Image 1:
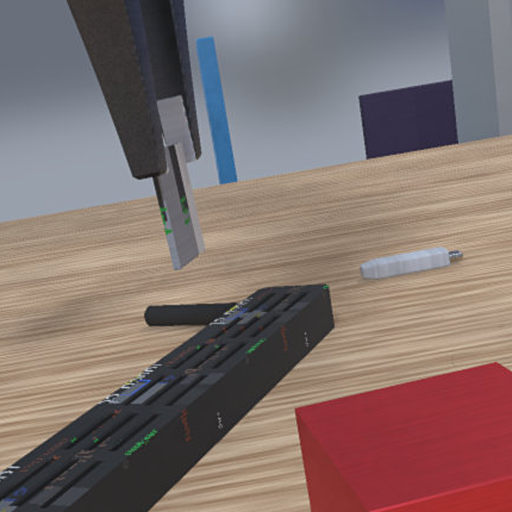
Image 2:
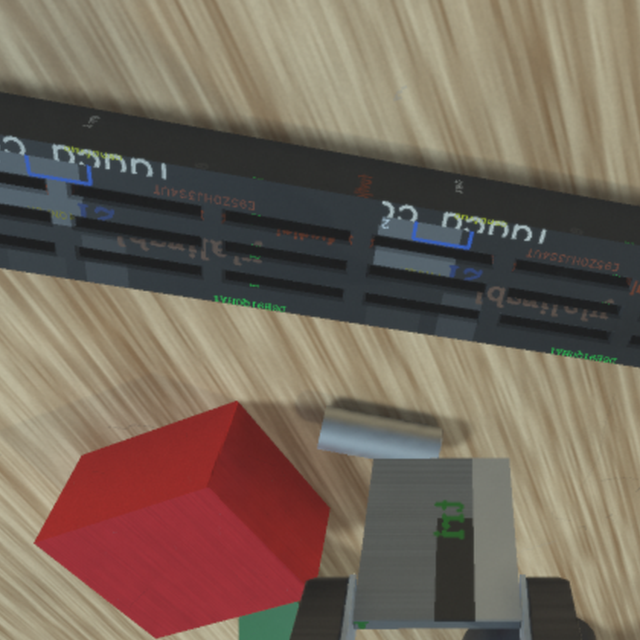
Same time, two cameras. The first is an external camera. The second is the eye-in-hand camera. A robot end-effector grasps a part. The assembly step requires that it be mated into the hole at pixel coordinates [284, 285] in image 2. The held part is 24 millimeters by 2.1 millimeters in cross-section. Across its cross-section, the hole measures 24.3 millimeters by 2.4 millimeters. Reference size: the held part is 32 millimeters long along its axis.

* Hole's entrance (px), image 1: (135, 430)
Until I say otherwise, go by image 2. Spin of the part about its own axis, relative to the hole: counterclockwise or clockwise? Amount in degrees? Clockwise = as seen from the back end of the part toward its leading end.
Counterclockwise, 10.9°
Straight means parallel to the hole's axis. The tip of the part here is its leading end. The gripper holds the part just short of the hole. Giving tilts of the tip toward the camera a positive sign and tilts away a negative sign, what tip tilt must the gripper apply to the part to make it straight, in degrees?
+2.7°
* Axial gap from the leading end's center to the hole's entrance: 36.7 mm
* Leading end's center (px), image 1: (190, 260)
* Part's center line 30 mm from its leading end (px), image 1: (166, 154)
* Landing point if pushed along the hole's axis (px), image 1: (213, 380)
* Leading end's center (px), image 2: (441, 461)
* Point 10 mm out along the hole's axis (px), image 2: (274, 315)
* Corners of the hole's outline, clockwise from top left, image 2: (224, 271), (343, 290), (342, 299), (224, 281)
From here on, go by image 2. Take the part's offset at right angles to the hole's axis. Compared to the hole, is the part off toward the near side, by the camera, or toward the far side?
Toward the far side, 4.7 mm.
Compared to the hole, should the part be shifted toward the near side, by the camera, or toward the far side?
Toward the near side, 4.7 mm.
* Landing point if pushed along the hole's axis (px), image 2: (446, 332)
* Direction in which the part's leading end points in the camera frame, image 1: [0.20, 0.95, 0.26]
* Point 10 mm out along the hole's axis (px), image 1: (128, 394)
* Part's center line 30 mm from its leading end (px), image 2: (437, 612)
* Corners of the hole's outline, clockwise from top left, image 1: (107, 450), (154, 411), (162, 411), (115, 450)
